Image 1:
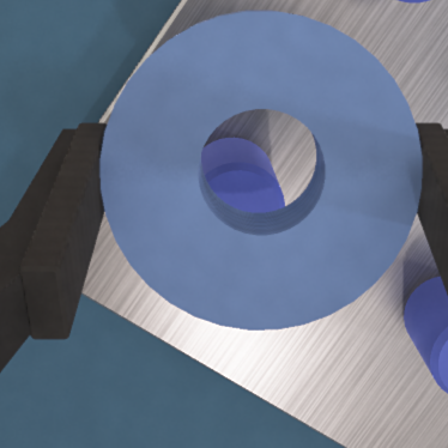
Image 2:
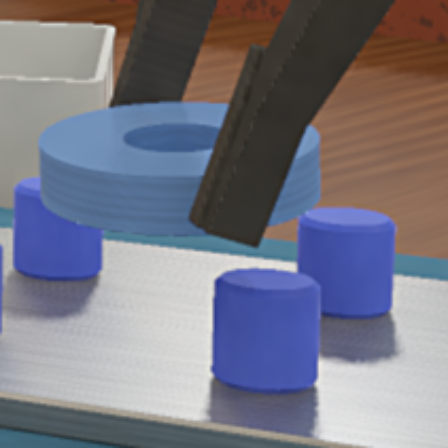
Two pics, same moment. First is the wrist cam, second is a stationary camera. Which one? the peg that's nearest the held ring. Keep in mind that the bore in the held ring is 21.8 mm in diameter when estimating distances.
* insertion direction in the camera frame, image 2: [-0.01, 1.00, 0.09]
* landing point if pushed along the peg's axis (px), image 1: (249, 130)
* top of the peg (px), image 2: (267, 278)
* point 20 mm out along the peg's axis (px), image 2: (270, 181)
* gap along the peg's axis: 17 mm
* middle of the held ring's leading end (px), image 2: (179, 194)
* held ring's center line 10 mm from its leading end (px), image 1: (261, 169)
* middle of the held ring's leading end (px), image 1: (258, 155)
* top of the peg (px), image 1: (237, 211)
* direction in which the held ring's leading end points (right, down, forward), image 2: [0.07, 0.98, 0.17]
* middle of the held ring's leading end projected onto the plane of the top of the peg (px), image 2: (177, 276)
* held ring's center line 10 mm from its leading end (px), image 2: (177, 146)
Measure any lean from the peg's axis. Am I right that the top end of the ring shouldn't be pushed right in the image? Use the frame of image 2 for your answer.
No
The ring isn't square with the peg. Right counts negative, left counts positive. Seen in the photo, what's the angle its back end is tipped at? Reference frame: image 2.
3.3°
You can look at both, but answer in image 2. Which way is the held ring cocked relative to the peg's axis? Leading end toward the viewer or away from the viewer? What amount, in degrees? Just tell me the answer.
5.3° away
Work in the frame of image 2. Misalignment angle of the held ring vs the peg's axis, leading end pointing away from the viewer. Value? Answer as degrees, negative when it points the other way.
5.3
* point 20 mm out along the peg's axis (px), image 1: (246, 254)
